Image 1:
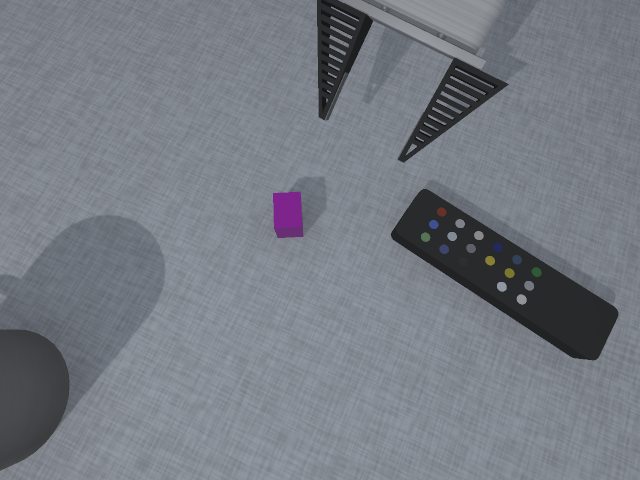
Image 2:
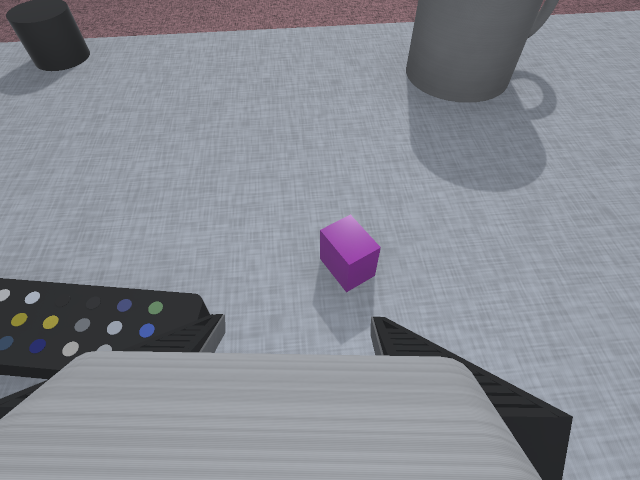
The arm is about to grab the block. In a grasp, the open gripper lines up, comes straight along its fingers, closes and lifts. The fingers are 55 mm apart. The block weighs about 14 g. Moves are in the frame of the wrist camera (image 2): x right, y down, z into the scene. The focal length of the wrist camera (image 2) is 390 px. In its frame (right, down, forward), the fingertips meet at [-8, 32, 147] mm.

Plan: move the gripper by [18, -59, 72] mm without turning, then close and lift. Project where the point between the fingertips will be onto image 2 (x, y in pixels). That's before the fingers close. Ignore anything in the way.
[336, 191]

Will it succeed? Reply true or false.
false
